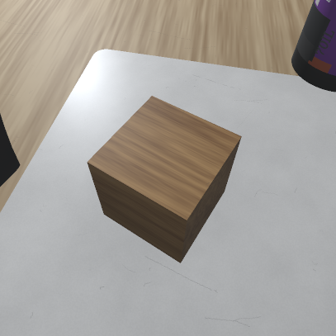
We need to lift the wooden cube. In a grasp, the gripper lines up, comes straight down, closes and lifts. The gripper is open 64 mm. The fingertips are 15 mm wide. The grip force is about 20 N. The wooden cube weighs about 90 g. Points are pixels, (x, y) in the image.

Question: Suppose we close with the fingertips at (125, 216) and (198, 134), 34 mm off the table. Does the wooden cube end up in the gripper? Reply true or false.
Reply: true
